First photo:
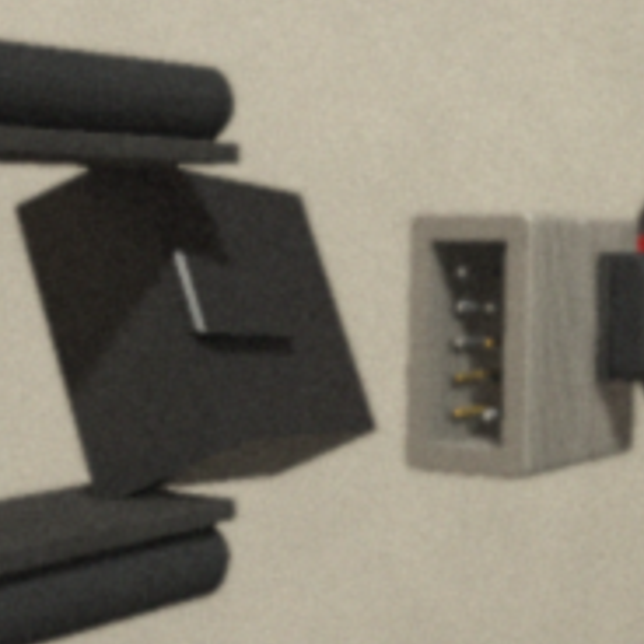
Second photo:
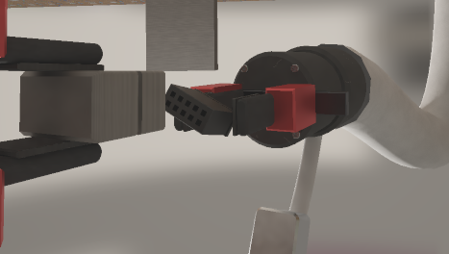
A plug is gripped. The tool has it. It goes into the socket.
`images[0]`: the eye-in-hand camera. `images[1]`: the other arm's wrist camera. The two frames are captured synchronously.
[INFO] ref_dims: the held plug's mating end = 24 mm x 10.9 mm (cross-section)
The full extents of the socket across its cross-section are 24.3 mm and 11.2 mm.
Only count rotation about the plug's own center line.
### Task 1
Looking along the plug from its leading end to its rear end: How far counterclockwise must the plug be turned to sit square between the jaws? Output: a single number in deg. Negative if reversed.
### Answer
24

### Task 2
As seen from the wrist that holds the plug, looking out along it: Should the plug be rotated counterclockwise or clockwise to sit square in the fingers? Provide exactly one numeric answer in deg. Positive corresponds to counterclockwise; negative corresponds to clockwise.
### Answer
-24

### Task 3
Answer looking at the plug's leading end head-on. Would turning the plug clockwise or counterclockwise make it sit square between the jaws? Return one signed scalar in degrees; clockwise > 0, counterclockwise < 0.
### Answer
-24

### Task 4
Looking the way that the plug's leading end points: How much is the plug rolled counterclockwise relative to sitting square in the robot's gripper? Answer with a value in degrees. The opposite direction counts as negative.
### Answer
24
